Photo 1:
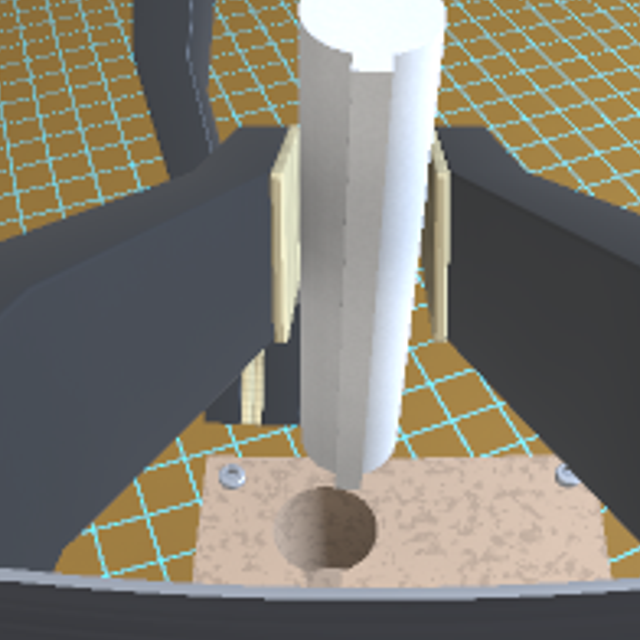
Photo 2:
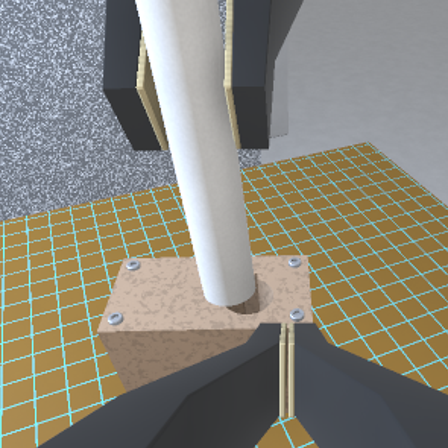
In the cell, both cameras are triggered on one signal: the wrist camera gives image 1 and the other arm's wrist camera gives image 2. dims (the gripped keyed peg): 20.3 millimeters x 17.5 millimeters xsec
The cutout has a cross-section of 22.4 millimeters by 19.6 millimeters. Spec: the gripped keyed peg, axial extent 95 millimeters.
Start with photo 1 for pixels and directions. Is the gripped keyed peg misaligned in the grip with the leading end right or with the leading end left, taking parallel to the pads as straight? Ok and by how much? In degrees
left, 3°

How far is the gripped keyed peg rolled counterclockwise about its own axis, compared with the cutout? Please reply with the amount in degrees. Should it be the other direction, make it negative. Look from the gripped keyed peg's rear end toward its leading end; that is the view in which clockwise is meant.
0

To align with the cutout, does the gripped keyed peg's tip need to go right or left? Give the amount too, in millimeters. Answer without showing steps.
left, 5 mm

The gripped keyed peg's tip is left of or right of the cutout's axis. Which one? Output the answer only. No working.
right

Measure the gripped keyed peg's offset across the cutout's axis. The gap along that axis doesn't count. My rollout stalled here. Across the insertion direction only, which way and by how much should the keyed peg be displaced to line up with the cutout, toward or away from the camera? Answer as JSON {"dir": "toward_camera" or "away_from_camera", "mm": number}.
{"dir": "toward_camera", "mm": 12}

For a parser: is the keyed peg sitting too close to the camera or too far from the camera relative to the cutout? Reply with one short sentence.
It is too far from the camera.

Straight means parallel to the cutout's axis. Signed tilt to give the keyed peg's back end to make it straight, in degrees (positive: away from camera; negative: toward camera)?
+5°
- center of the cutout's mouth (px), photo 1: (324, 529)
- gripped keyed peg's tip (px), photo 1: (348, 434)
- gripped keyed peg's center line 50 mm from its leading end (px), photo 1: (358, 259)
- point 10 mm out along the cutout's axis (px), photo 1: (323, 501)
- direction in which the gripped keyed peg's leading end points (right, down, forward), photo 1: [-0.04, 0.76, 0.65]
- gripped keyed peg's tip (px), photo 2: (229, 289)
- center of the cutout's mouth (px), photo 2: (248, 295)
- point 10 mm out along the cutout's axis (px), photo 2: (245, 276)
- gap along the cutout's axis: 15 mm
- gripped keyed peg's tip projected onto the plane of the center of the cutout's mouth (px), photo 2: (234, 318)
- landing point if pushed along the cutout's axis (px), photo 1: (350, 478)
